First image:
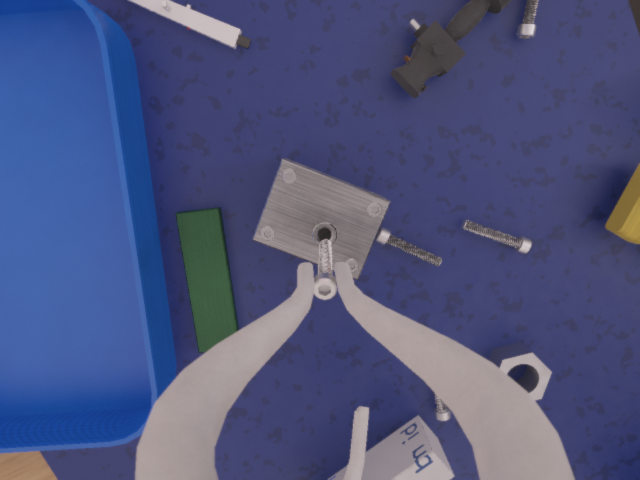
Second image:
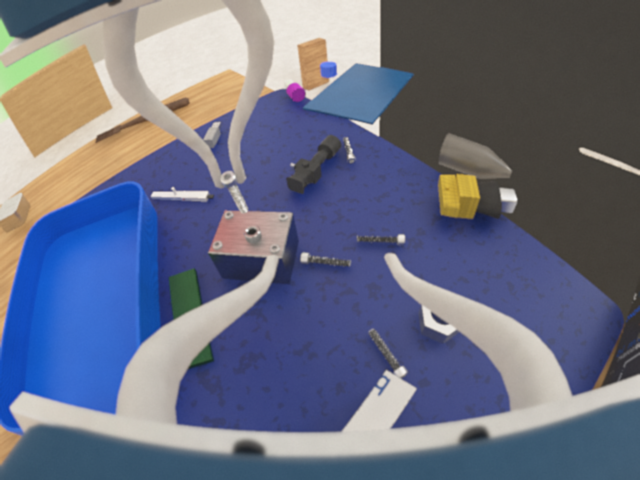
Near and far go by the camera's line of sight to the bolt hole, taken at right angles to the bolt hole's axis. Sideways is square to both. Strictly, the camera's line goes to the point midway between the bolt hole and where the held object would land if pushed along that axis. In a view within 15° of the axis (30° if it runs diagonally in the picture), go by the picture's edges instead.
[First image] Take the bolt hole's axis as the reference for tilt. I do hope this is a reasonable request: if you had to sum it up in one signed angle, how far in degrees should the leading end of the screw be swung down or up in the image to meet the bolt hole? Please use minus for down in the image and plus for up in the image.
-13°
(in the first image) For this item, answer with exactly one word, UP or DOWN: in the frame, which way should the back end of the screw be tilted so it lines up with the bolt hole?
UP
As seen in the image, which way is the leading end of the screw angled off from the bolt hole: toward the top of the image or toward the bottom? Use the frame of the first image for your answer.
top
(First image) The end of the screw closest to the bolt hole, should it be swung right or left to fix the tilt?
It should be swung left.
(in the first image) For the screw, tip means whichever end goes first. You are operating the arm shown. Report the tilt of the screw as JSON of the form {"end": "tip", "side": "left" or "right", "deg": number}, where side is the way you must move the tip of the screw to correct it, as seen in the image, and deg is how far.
{"end": "tip", "side": "left", "deg": 2}
